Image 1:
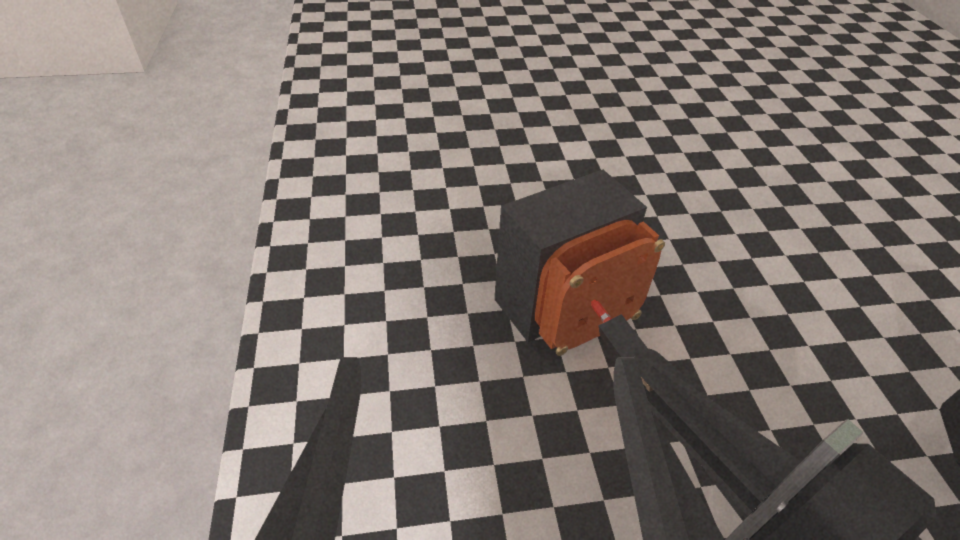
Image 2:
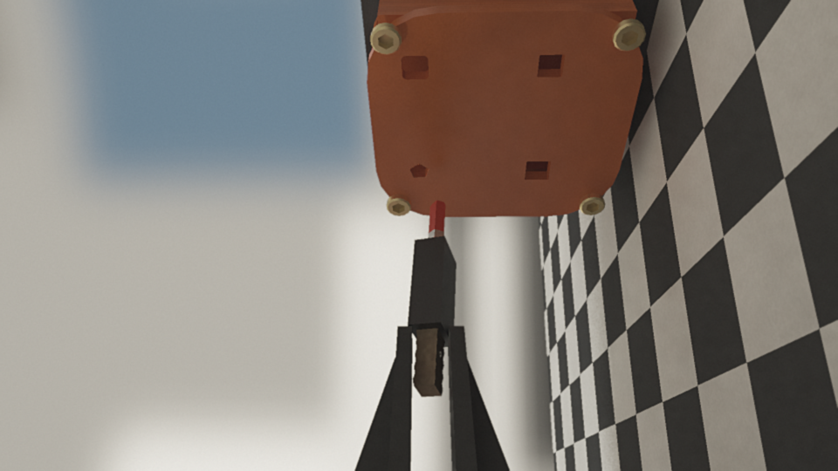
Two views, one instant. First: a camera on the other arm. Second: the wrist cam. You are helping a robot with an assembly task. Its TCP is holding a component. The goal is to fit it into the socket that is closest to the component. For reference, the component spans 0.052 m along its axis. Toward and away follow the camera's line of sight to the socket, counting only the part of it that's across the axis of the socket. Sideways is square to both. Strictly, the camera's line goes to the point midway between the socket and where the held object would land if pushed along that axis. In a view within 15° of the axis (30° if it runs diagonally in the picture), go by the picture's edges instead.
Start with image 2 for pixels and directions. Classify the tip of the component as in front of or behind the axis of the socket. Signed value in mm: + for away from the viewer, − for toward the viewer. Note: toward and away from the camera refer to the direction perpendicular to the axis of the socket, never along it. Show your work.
Image 2: tip at (438, 203), socket at (419, 171)
Image 1: tip at (593, 301), socket at (592, 280)
Let g be the gap along the axis, d the offset away from image 2's camera, and s the offset to the right in image 2
s ≈ 5.3 mm
In image 2 it looks 8.2 mm out along the axis: 0.64 g + 0.76 d - 0.02 s = 8.2
In image 1 it looks 7.6 mm out along the axis: 0.88 g - 0.29 d + 0.38 s = 7.6
Solving: g = 7.8 mm, d = 4.4 mm
Answer: 4.4
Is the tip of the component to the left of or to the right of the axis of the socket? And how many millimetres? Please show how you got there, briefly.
Tip at (438, 203), socket at (419, 171)
Gap along the axis ≈ 7.8 mm
Pushed straight in, it lands at (438, 184)
Its miss has a component of 19.7 px to the right
Scale that way ≈ 3.72 px/mm
Offset = 19.7 / 3.72 = 5.3 mm
Answer: 5.3 mm right
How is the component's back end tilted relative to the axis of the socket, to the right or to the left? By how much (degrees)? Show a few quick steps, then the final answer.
Tip at (438, 203)
50 mm back along its center line: (428, 382)
If it were straight, that would be at (437, 367)
The difference has a component of 8.3 px to the left
At about 4.7 px/mm, that's 8.3 / 4.7 = 1.8 mm
Its back end leans asin(1.8 / 50) = 2° that way, so its tip points to the right
Answer: 2° left
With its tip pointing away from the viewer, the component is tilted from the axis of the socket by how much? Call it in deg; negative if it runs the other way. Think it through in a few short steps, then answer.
Tip at (438, 203)
50 mm back along its center line: (428, 382)
If it were straight, that would be at (437, 367)
The difference has a component of 17.6 px away from the viewer
At about 2.55 px/mm, that's 17.6 / 2.55 = 6.9 mm
Its back end leans asin(6.9 / 50) = 8° that way, so its tip points toward the viewer
Answer: -8
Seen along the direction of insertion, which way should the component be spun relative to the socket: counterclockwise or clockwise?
It should be spun clockwise.
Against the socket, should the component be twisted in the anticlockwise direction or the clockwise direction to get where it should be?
clockwise
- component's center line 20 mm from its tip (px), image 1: (615, 331)
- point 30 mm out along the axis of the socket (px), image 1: (633, 323)
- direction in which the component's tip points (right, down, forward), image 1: [-0.38, -0.64, 0.66]
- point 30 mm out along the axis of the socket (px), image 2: (416, 254)
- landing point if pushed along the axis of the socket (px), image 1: (583, 291)
